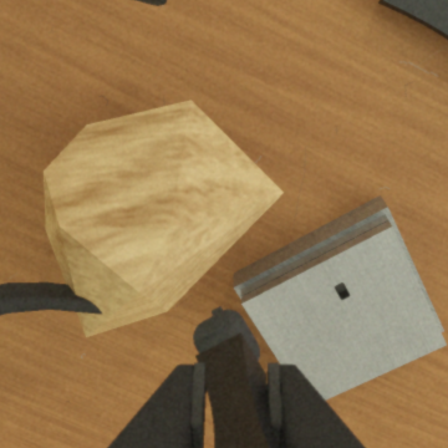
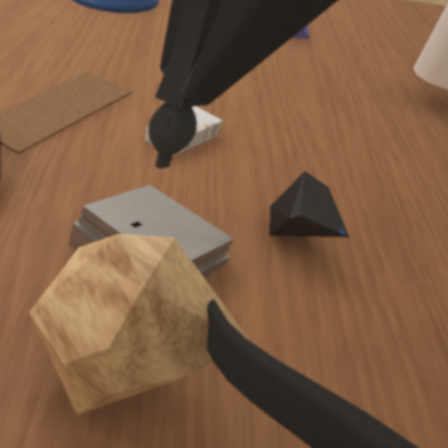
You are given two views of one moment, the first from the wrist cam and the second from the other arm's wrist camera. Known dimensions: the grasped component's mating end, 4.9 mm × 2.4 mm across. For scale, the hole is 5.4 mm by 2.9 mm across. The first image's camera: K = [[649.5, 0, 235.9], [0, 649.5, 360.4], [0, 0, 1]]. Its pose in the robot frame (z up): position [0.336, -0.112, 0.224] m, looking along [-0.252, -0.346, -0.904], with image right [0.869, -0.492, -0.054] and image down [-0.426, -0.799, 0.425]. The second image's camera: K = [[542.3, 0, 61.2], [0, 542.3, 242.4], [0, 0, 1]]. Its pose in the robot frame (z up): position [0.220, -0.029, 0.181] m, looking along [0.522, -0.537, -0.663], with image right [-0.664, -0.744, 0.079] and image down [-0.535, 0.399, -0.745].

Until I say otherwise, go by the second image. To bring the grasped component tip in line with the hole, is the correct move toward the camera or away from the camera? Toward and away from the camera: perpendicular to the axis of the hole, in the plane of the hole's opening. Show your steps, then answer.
The second image: tip at (162, 166), hole at (136, 224)
The first image: tip at (220, 316), hole at (342, 291)
Let g be the gap along the axis, d the offset away from the second image's camera, and s the offset to the right in the second image
s ≈ 1.9 mm
In the second image it looks 19.7 mm out along the axis: 0.87 g + 0.5 d = 19.7
In the first image it looks -27.1 mm across the axis (right is positive): 0.61 d - 0.79 s = -27.1
Solving: g = 46.8 mm, d = -42.0 mm
So: Away

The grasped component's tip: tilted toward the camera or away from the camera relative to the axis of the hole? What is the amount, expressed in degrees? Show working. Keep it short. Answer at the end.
If it were straight, the grasped component would be seen about 67° from end-on
It's seen about 70° from end-on
Its rear end leans 70 - 67 = 3° away from the camera, so its tip points toward the camera
So: 3° toward

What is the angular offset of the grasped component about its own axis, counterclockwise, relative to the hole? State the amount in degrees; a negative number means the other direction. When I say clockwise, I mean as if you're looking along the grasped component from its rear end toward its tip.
-2

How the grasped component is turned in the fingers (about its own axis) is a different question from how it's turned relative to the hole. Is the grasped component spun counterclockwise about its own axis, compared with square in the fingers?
Yes

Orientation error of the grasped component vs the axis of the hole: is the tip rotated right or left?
Right

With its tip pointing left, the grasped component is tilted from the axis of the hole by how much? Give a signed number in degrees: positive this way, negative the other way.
-4
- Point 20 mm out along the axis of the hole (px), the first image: (354, 325)
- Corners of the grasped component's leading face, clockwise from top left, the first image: (210, 310), (220, 305), (230, 321), (221, 326)
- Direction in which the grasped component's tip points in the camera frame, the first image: [-0.12, -0.52, 0.85]
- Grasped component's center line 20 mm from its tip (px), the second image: (178, 104)
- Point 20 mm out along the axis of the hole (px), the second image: (150, 183)
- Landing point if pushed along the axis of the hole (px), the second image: (122, 280)
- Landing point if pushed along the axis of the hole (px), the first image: (218, 233)
